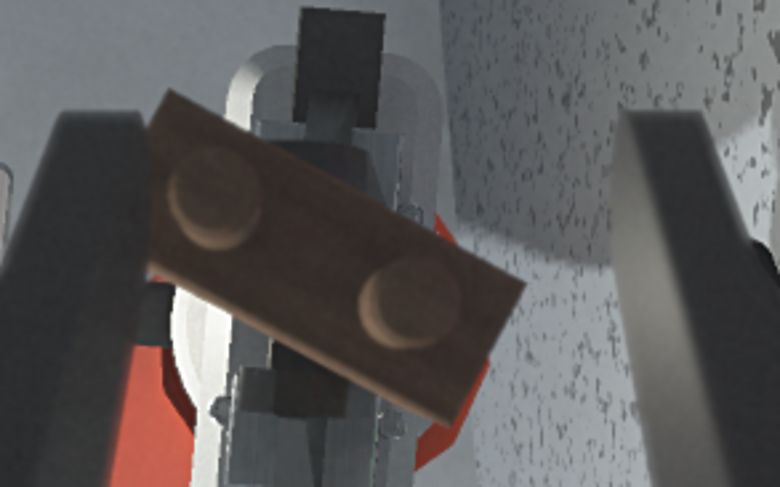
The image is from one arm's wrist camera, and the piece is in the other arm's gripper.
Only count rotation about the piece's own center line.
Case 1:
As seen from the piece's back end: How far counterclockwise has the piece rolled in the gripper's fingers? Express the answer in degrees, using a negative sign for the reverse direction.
23
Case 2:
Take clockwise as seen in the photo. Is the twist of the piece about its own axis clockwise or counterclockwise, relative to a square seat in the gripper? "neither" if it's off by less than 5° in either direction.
clockwise
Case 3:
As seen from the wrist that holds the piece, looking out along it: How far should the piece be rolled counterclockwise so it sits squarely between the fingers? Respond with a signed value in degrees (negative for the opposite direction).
-23
